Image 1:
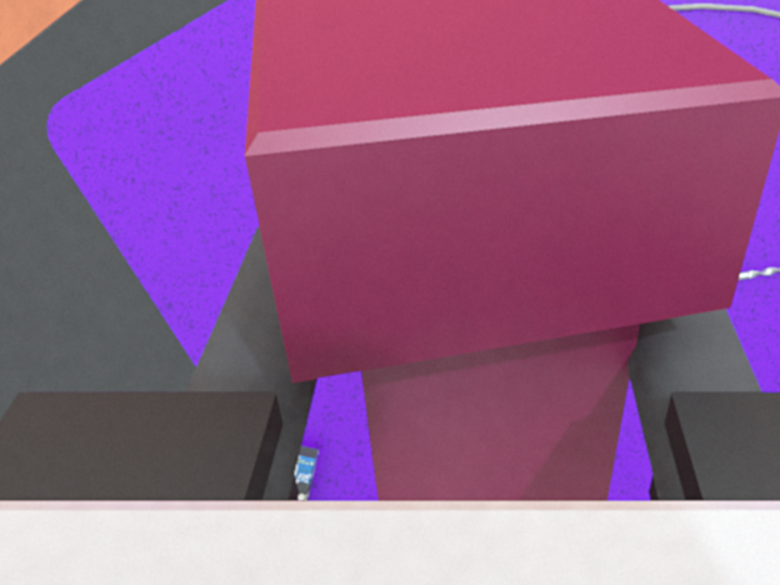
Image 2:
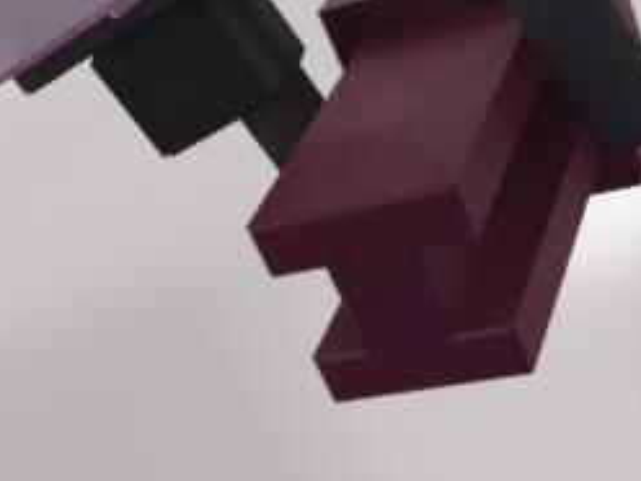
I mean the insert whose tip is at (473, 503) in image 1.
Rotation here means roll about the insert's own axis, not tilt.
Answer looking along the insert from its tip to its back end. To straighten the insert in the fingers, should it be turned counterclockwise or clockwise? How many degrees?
Counterclockwise, 13 degrees
